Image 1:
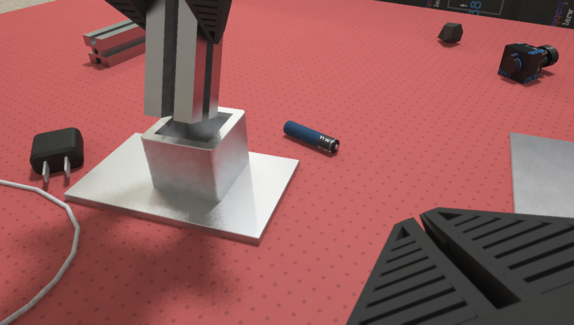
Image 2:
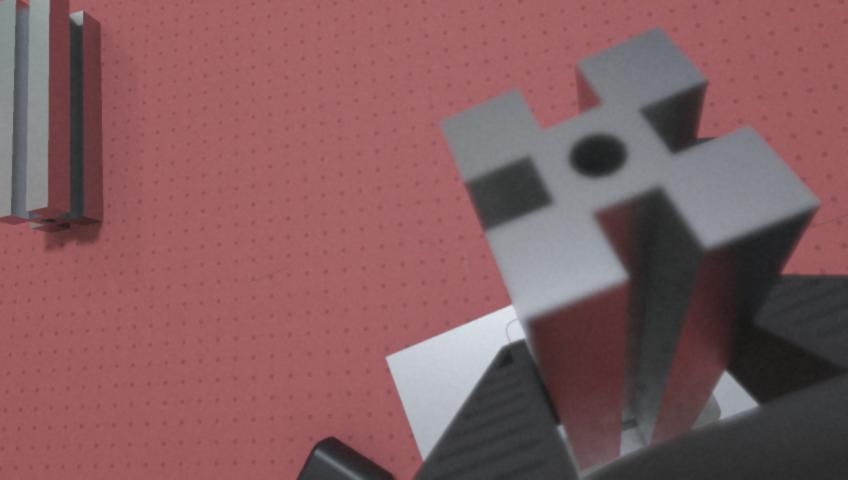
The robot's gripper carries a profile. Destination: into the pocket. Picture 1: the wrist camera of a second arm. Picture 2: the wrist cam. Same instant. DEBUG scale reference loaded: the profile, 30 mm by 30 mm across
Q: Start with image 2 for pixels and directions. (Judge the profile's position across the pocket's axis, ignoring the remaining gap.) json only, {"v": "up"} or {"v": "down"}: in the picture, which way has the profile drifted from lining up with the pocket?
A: {"v": "down"}

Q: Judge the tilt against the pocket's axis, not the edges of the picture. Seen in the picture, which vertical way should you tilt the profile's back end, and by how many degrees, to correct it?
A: Down, 20°

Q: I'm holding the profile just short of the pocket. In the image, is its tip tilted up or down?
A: Down

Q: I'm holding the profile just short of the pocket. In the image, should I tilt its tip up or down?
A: Up

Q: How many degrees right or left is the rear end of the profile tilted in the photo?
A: 6° left.

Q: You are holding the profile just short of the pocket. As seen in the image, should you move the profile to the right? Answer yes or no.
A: Yes

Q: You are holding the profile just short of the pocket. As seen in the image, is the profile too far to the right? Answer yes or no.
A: No
